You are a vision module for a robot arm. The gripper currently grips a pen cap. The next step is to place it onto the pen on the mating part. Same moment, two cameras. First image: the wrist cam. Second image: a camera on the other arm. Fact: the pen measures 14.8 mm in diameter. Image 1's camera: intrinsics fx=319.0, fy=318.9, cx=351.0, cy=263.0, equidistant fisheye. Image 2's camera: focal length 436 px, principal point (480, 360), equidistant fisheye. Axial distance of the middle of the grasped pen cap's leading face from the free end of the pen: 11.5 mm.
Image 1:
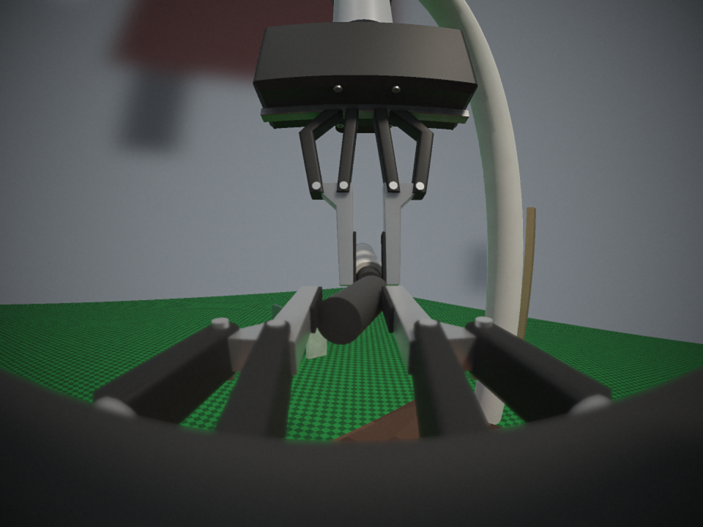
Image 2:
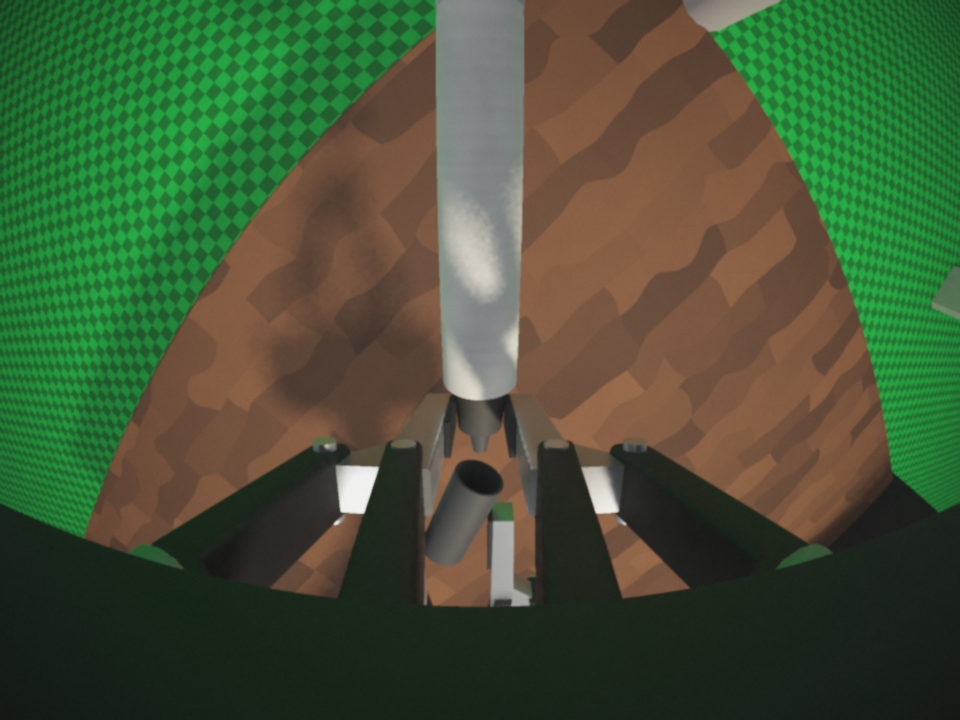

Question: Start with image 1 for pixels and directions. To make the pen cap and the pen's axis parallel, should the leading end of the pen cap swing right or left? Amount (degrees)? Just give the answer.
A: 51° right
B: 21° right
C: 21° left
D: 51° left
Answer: C
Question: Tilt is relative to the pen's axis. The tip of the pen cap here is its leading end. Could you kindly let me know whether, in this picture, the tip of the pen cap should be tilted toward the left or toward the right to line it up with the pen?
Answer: The tip should be tilted toward the left.
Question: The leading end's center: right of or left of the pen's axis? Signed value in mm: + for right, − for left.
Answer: 0.0
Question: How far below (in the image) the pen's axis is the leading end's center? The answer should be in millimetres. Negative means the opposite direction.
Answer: -0.3
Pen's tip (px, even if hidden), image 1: (371, 288)
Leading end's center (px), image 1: (372, 294)
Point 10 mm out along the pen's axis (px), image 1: (372, 293)
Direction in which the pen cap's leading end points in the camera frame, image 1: [0.36, -0.15, 0.92]
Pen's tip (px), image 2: (480, 448)
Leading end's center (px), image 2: (479, 476)
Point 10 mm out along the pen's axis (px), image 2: (480, 472)
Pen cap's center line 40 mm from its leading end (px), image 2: (442, 547)
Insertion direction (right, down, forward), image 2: [0.00, -0.89, -0.45]
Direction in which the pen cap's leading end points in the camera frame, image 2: [0.35, -0.84, -0.42]
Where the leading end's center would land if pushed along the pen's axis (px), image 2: (479, 449)
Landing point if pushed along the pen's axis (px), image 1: (370, 288)
